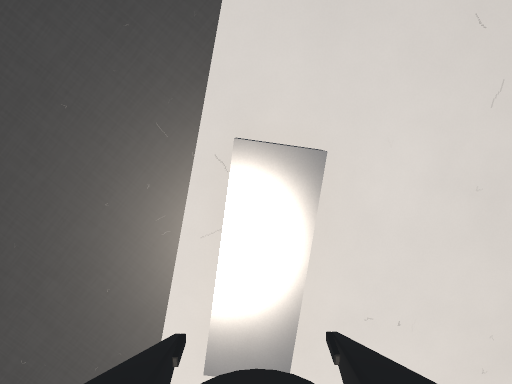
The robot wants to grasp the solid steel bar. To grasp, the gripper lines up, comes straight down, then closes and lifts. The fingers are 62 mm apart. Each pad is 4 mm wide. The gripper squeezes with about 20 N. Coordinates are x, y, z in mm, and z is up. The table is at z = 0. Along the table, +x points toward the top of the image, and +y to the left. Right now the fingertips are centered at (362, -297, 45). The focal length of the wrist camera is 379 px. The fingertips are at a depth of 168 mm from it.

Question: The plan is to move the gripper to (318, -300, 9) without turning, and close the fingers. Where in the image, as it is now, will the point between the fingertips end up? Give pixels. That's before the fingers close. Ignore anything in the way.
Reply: (262, 375)

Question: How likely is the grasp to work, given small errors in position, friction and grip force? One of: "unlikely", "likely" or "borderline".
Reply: unlikely
